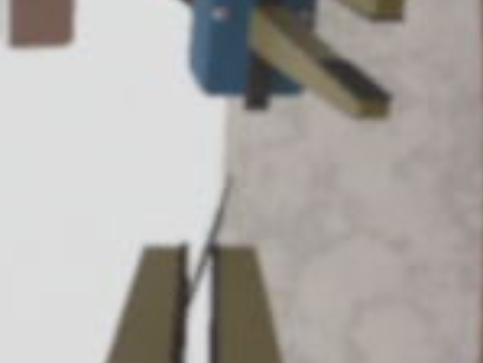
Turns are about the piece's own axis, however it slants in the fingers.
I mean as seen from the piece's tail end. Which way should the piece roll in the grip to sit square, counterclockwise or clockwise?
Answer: Counterclockwise

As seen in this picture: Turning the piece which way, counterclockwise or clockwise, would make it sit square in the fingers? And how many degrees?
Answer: Counterclockwise, 18°

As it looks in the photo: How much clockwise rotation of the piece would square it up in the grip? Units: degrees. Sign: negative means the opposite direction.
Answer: -18

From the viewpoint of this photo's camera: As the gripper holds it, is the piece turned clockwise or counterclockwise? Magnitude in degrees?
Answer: Clockwise, 18°
